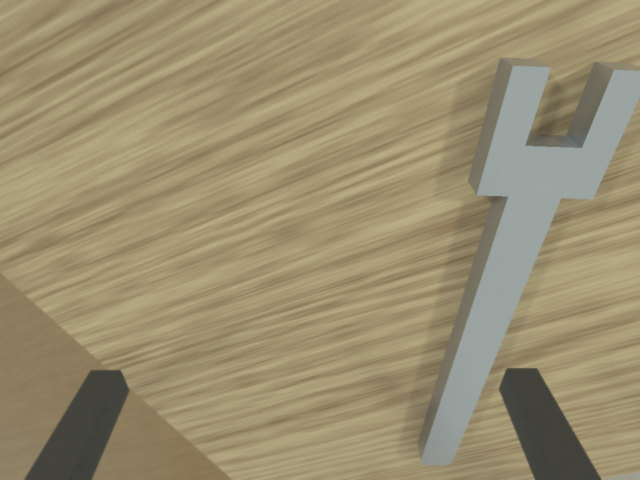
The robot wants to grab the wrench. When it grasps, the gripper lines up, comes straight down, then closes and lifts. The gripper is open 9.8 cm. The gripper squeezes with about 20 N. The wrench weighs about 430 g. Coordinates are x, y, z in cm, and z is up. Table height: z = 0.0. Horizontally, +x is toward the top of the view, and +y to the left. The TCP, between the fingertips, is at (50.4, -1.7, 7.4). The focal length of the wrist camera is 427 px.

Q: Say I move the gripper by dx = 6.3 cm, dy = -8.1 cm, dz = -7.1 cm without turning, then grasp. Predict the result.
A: It swings in the fingers, since they grip too far from its center of mass.

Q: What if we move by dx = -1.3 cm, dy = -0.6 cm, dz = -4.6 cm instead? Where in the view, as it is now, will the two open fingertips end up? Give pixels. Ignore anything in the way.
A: (199, 296) and (466, 295)

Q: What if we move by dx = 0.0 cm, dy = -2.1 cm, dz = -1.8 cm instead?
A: (220, 330) and (553, 328)
